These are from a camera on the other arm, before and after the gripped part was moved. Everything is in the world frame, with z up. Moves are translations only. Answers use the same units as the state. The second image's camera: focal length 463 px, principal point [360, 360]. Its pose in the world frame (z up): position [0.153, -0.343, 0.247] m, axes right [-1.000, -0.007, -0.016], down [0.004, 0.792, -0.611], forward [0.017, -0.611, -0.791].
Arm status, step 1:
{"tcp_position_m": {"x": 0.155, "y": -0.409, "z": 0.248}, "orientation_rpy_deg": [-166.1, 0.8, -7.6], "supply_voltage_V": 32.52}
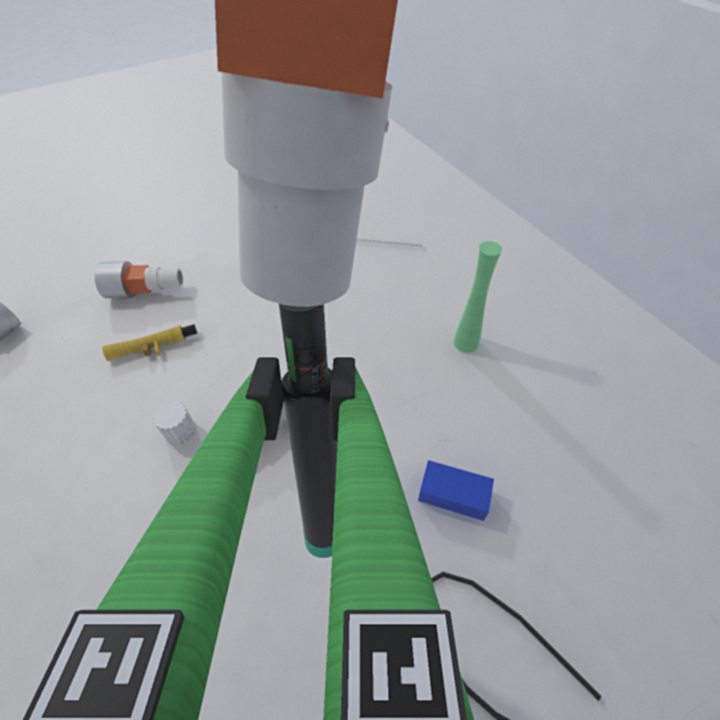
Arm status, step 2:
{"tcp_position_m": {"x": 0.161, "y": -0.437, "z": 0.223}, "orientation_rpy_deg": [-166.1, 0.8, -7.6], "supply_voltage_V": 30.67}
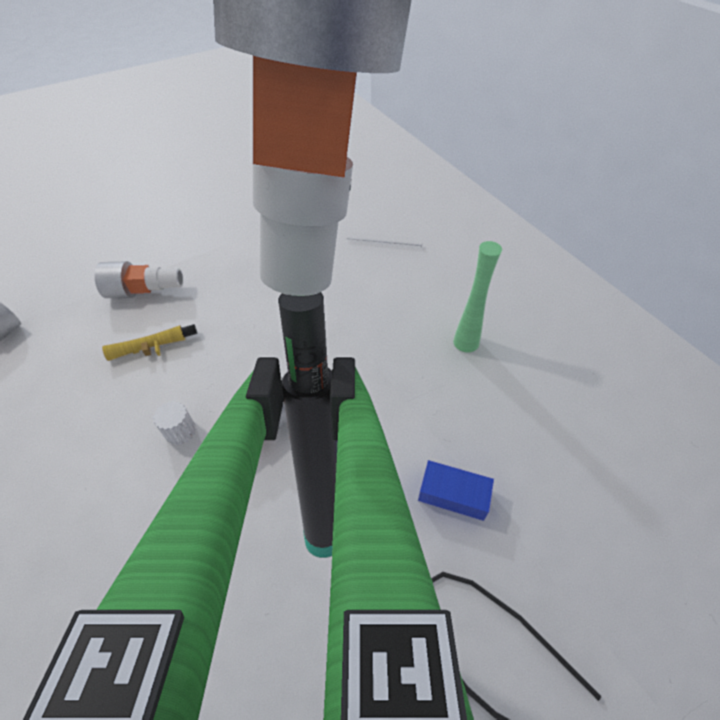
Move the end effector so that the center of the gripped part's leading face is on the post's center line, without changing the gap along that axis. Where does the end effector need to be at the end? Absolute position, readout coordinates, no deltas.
{"x": 0.162, "y": -0.446, "z": 0.221}
